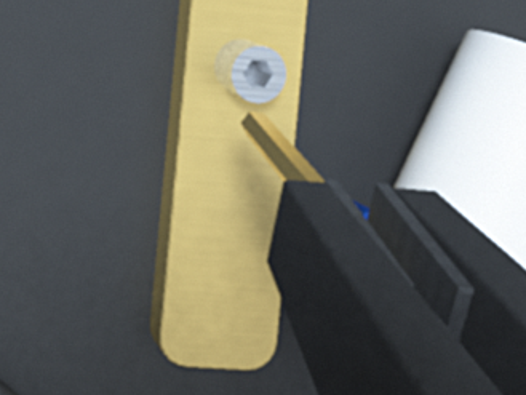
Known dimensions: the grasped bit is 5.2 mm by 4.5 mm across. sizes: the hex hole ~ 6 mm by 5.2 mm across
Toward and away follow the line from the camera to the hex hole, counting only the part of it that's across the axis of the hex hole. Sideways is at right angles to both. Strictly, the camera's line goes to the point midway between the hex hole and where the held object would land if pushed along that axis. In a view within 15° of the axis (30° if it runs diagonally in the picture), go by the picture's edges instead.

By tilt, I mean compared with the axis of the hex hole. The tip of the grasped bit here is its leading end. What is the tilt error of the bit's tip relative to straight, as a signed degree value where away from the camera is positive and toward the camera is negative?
+7.3°
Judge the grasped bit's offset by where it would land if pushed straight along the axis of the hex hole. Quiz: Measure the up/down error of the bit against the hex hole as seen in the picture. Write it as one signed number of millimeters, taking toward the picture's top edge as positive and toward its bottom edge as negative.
-9 mm
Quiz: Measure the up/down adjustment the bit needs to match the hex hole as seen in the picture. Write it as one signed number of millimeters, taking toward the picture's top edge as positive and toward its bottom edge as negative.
+9 mm
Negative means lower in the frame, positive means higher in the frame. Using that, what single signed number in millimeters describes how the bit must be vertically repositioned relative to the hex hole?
+9 mm
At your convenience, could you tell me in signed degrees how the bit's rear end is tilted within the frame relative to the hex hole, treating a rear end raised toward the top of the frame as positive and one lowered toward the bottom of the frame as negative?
-10.5°
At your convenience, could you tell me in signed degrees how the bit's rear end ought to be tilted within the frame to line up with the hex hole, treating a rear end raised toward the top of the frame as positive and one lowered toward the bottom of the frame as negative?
+10.5°
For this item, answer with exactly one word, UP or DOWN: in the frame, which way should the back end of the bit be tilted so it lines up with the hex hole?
UP
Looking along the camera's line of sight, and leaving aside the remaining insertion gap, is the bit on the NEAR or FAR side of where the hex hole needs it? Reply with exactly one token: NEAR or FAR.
NEAR
